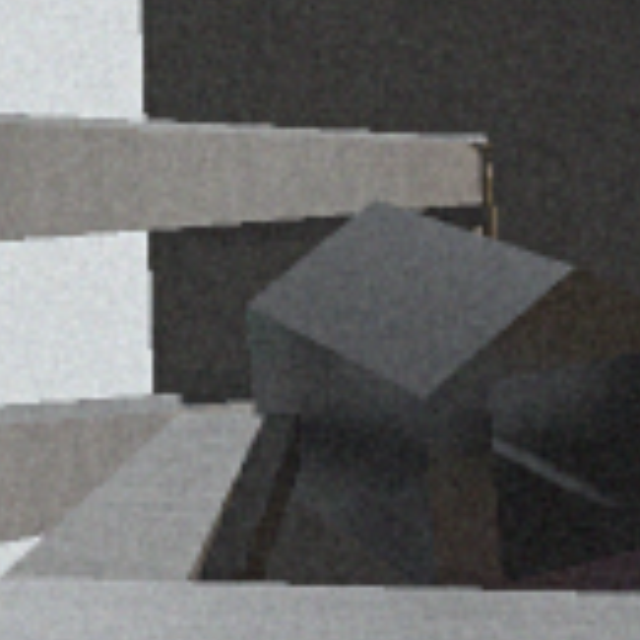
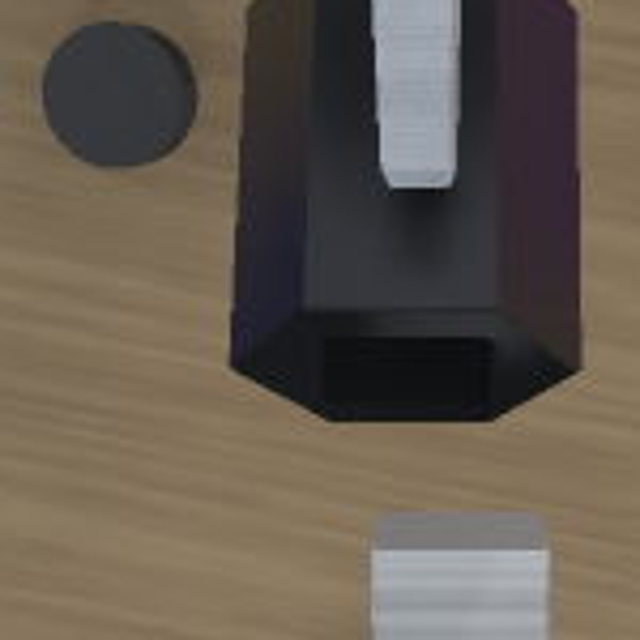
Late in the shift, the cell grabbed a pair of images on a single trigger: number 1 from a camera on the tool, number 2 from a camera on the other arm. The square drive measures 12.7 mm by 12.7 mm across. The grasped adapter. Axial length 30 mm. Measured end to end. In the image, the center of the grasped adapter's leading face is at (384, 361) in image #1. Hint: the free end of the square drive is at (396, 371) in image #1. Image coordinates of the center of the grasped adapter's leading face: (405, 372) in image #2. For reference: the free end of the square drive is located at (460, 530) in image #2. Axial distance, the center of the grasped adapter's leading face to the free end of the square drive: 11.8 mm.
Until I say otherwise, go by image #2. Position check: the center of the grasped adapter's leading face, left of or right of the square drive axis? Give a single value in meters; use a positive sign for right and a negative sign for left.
-0.0040
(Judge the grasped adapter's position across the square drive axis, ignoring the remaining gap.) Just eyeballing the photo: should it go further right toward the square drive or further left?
It should go further right.
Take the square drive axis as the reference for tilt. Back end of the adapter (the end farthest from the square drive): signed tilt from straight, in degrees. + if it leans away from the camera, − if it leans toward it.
29.0°
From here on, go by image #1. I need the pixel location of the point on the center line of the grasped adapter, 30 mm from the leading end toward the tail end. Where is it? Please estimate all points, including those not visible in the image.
(584, 462)
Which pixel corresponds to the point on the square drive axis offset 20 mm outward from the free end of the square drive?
(380, 444)
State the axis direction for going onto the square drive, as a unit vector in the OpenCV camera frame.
[0.04, -0.11, 0.99]
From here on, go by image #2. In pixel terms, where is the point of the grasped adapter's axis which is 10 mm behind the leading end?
(407, 246)
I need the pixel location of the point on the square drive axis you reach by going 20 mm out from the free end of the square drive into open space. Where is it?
(460, 257)
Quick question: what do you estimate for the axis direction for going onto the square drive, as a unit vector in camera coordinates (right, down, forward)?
[0.00, 0.98, 0.22]
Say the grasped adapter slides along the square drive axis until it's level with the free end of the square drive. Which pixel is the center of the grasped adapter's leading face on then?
(406, 530)
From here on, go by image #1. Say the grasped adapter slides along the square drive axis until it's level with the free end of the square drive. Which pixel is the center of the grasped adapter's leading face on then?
(393, 323)
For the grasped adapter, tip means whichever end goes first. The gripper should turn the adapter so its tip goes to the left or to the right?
So the tip goes to the right.
